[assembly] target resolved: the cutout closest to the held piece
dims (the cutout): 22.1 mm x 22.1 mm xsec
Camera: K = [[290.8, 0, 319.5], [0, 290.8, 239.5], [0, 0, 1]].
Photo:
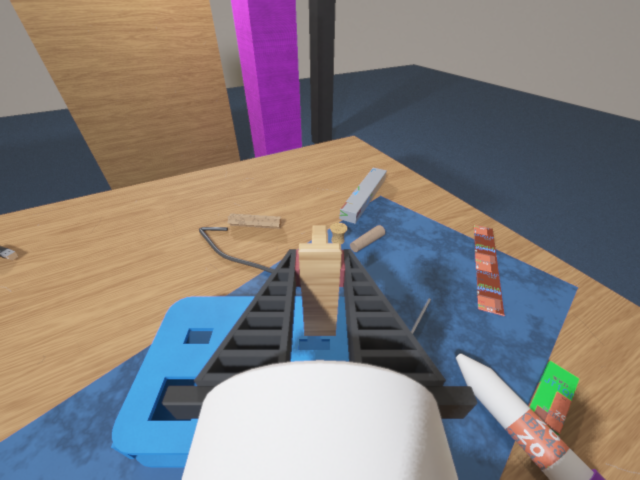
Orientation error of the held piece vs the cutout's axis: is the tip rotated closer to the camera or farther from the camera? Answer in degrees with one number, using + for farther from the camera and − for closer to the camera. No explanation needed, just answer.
0

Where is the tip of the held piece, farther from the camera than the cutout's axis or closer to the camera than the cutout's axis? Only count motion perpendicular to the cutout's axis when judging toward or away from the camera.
Closer
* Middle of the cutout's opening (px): (314, 335)
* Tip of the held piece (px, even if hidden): (320, 323)
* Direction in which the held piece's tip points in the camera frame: [0.00, 0.75, 0.66]
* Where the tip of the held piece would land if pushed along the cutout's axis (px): (320, 346)
